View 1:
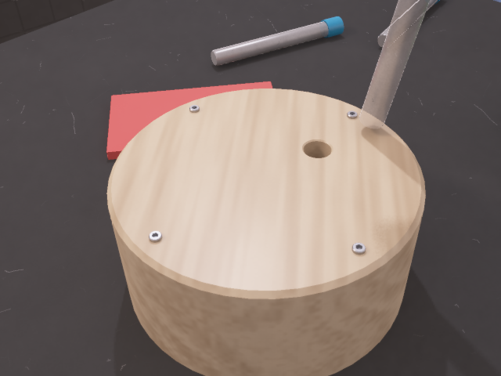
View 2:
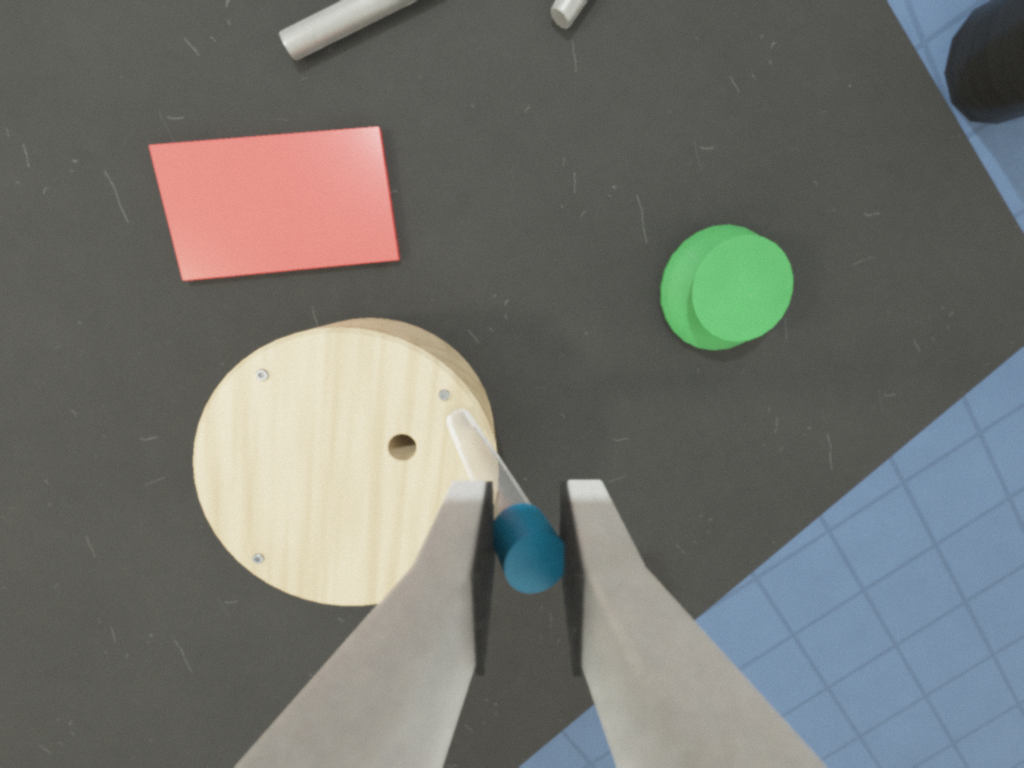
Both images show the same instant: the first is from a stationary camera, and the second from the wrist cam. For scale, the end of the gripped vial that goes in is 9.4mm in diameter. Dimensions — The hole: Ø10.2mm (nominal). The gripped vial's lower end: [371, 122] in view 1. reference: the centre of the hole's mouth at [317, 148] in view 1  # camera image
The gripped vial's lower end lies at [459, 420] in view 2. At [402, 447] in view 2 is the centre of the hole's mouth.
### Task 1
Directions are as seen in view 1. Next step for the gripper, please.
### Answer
Tilt the gripped vial's tail end 10° left and 3° to the near side, pivoting on its tip. Move the gripped vial 18.2 mm left and 14.7 mm to the near side. Then slide it straight in.
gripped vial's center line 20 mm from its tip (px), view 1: [387, 74]
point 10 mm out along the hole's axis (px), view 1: [319, 125]
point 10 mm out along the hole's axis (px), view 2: [397, 458]
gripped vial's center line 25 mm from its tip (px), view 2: [471, 443]
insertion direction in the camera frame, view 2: [-0.08, -0.21, 0.97]
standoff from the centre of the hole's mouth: 3.1 mm
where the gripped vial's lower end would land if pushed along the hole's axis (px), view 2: [459, 418]
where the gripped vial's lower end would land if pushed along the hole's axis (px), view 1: [370, 129]
